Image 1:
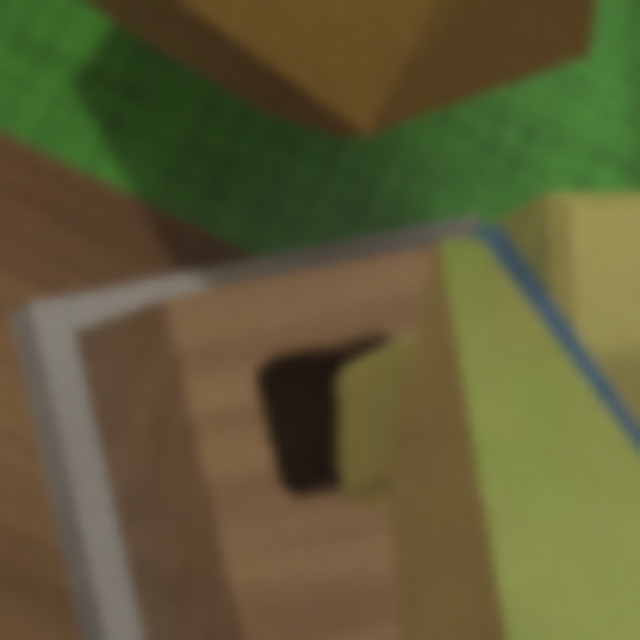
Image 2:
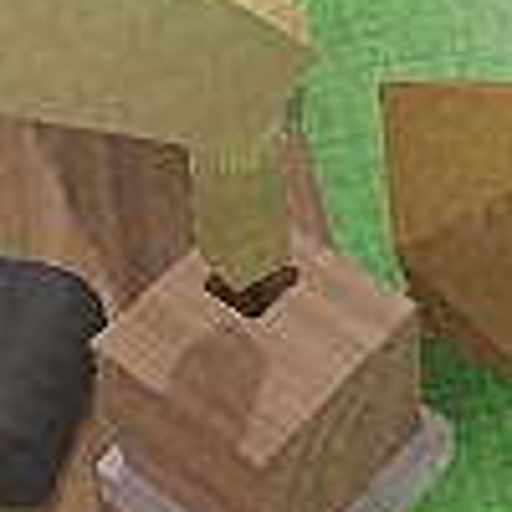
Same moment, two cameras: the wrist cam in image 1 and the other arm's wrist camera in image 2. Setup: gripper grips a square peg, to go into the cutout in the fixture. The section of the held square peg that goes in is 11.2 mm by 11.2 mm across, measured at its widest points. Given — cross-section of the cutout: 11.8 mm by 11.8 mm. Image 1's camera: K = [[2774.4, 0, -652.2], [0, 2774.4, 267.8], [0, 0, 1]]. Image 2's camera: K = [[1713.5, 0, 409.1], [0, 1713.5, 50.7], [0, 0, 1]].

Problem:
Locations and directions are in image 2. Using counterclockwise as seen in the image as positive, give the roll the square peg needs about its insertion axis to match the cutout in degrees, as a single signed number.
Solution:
12
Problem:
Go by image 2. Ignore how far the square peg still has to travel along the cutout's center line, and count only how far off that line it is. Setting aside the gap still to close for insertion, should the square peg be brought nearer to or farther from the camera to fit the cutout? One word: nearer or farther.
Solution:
farther
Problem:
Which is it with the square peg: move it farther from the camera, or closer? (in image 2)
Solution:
Move it farther from the camera, 2.8 mm.
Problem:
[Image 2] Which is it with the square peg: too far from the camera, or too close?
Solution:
Too close to the camera, 2.8 mm.
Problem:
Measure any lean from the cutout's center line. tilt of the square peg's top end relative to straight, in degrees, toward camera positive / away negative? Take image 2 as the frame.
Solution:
-3°
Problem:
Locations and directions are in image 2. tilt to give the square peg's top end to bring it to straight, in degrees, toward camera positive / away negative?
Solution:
+3°
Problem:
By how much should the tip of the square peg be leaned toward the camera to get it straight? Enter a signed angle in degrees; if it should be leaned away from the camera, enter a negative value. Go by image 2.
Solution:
-3°
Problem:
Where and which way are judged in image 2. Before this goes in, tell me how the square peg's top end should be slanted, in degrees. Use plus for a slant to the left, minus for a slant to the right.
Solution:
+4°
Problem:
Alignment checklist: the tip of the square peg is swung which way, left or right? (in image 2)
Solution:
left
